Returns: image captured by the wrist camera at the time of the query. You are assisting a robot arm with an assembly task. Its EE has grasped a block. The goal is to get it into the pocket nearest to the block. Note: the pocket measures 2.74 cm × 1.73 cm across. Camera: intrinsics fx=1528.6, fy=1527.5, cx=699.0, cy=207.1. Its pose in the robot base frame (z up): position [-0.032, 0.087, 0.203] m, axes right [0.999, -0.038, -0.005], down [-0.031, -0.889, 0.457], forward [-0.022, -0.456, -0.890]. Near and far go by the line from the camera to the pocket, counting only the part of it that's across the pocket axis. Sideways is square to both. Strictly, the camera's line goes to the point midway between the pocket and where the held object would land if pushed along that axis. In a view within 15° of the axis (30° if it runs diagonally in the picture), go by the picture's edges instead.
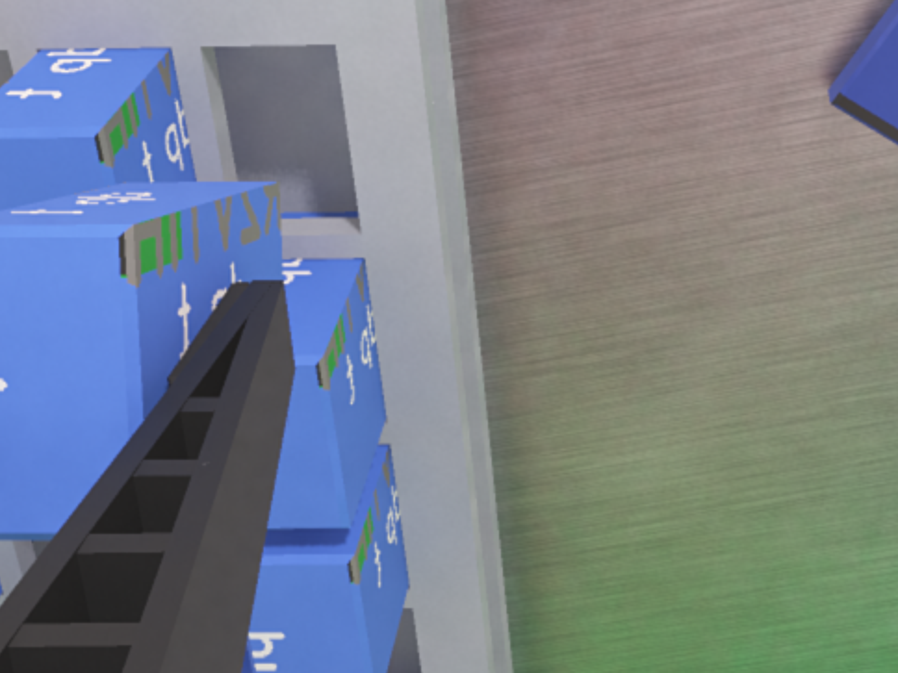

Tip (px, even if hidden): (211, 303)
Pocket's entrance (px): (283, 143)
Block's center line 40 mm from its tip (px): (39, 386)
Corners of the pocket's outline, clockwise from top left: (199, 46), (335, 44), (361, 234), (234, 236)
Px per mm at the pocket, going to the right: 7.9
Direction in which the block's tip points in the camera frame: [0.04, -0.11, 0.99]
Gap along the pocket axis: 39 mm
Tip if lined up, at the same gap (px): (193, 294)
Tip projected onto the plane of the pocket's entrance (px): (297, 151)
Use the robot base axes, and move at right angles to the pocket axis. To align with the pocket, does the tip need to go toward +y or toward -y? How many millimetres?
+y, 1 mm
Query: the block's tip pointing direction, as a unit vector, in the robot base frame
[0.02, -0.36, -0.93]
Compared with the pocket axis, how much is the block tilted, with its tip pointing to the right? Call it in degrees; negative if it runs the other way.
13
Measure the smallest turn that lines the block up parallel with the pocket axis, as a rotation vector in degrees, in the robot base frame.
[21, 1, 0]
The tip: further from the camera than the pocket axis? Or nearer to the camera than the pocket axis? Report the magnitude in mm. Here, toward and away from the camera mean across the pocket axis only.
0 mm
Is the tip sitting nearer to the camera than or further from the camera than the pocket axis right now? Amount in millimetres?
0 mm
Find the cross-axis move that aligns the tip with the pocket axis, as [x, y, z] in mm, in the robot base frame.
[-1.7, 1.2, 0.0]
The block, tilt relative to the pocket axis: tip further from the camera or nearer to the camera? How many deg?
Further, 17°
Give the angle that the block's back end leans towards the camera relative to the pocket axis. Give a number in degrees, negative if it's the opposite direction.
17
